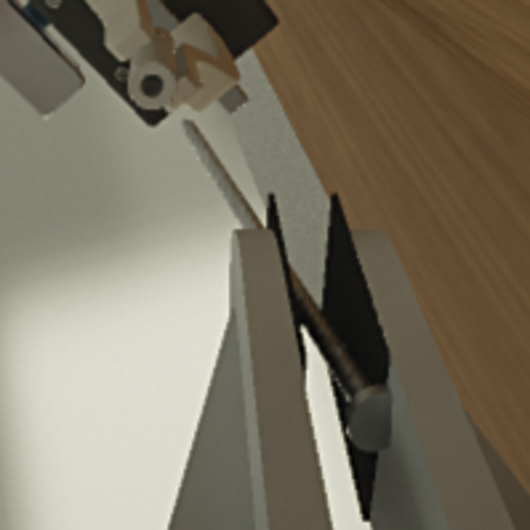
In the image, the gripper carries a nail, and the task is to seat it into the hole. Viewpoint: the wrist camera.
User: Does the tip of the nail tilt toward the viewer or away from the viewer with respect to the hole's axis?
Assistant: toward
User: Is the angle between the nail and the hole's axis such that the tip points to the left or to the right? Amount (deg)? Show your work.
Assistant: Tip at (183, 119)
50 mm back along its center line: (282, 273)
If it were straight, that would be at (194, 266)
The difference has a component of 89.7 px to the right
At about 8.39 px/mm, that's 89.7 / 8.39 = 10.7 mm
Its rear end leans asin(10.7 / 50) = 12° that way, so its tip points to the left
Final answer: 12° left
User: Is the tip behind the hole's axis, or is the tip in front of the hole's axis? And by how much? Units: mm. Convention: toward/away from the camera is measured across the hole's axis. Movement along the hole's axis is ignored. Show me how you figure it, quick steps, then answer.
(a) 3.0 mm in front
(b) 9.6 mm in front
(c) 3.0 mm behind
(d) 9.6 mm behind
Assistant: Tip at (183, 119), hole at (152, 86)
Gap along the axis ≈ 29.6 mm
Pushed straight in, it lands at (180, 72)
Its miss has a component of 13.1 px toward the viewer
Scale that way ≈ 4.39 px/mm
Offset = 13.1 / 4.39 = 3.0 mm
Final answer: a
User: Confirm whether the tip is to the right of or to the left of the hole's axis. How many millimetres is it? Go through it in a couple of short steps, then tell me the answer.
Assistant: Tip at (183, 119), hole at (152, 86)
Gap along the axis ≈ 29.6 mm
Pushed straight in, it lands at (180, 72)
Its miss has a component of 28.5 px to the right
Scale that way ≈ 4.5 px/mm
Offset = 28.5 / 4.5 = 6.3 mm
Final answer: 6.3 mm right
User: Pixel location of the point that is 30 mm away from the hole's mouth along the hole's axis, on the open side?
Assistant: (149, 136)
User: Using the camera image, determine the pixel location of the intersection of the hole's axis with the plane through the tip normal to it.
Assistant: (149, 135)
